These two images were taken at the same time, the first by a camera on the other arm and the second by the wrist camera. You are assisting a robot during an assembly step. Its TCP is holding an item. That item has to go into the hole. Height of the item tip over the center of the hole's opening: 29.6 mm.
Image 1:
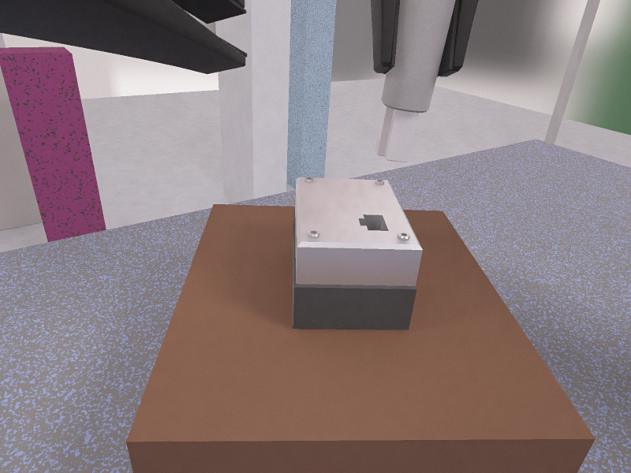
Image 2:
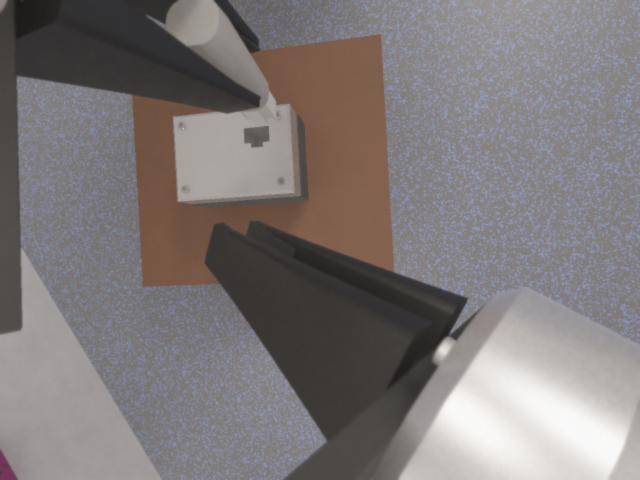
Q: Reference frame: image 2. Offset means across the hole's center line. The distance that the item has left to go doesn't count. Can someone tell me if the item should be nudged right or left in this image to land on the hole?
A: It should be nudged left.
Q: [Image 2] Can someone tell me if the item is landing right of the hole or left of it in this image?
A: It's landing right of it.
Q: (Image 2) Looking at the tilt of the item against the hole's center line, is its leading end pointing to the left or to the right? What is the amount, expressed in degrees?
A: 0 degrees
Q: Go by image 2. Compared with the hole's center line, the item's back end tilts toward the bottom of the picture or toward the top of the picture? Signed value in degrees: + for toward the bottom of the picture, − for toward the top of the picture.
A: -4
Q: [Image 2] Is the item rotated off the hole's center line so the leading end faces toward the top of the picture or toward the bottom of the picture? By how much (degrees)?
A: 4 degrees down
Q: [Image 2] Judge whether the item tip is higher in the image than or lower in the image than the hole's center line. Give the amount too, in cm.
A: 0.08 cm higher
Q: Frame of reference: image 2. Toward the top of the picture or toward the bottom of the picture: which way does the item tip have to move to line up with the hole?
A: down
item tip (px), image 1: (393, 155)
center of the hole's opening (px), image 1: (375, 222)
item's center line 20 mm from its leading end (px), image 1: (408, 88)
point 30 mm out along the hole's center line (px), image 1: (386, 141)
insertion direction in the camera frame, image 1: [-0.06, 0.88, 0.48]
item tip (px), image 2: (261, 111)
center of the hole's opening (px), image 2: (256, 134)
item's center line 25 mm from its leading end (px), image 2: (237, 80)
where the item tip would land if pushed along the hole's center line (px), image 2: (281, 132)
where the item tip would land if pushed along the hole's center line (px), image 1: (381, 238)
